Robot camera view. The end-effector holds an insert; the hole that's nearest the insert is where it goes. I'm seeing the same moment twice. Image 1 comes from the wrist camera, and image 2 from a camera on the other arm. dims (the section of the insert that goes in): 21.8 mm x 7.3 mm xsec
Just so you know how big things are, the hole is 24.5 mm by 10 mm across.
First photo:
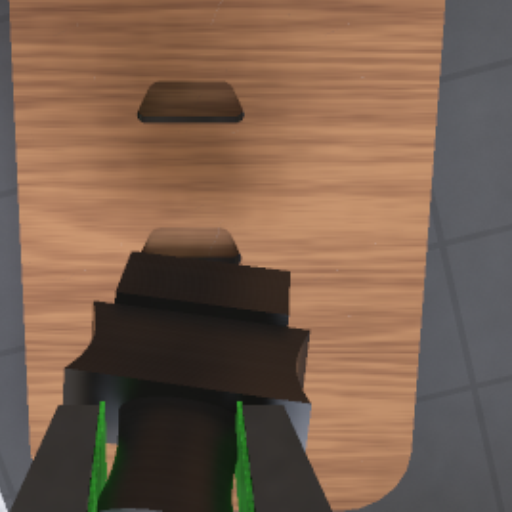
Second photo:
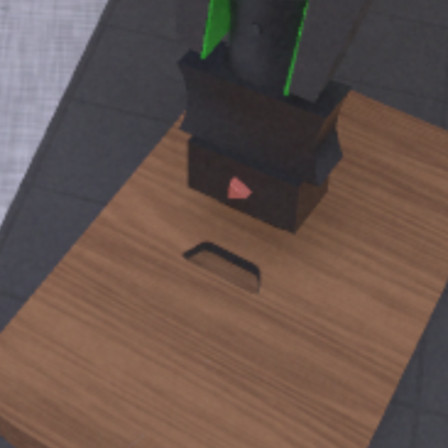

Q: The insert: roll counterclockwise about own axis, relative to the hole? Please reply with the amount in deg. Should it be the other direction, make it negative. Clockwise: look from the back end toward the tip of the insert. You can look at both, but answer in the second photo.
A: -4.1
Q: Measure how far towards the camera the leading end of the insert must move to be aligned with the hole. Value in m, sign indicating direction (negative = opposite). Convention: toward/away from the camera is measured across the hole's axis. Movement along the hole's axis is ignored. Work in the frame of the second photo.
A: 0.003
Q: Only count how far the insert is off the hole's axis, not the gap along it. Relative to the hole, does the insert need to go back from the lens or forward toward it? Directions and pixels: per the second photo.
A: Forward toward the lens, 3 mm.
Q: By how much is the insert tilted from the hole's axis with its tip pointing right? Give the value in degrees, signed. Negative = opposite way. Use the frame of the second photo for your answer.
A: 7.5
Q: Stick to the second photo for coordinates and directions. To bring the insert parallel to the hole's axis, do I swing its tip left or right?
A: Left
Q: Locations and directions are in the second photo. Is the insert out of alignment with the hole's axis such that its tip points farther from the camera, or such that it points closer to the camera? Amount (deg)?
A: 2.4 deg closer
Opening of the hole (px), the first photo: (190, 247)
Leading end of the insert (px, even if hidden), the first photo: (209, 283)
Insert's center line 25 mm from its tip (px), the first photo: (197, 349)
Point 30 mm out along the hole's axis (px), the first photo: (193, 313)
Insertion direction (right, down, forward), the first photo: [0.01, -0.26, 0.97]
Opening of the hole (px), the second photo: (225, 264)
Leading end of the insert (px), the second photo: (255, 208)
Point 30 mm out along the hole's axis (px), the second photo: (240, 197)
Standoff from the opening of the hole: 0.024 m
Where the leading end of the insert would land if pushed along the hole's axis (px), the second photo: (242, 261)
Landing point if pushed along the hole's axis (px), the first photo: (205, 232)
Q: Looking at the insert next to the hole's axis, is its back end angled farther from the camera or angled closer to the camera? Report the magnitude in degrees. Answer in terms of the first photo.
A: 0.6 deg closer
